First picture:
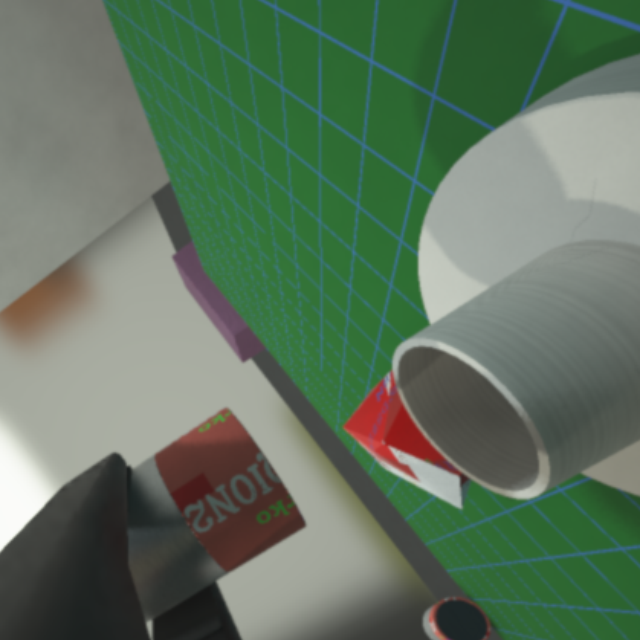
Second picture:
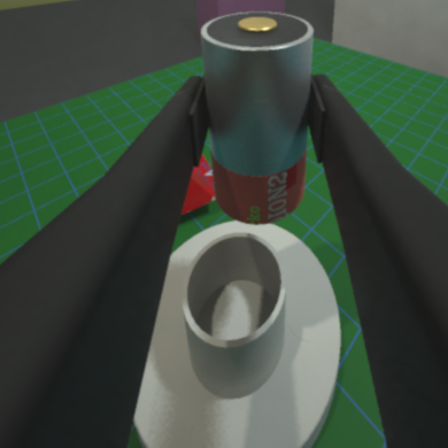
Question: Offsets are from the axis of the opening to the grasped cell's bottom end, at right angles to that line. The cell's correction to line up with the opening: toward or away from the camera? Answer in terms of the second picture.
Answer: Toward
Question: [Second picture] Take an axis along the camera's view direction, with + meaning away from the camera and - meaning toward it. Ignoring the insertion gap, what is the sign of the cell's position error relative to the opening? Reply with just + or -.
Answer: +
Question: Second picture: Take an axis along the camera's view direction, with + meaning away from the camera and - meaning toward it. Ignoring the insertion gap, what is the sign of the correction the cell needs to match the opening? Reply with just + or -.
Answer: -
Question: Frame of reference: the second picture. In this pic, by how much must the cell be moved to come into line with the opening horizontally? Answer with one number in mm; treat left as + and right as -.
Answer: +10.4 mm
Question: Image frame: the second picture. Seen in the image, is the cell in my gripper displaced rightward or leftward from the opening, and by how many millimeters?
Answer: Rightward, 10.4 mm
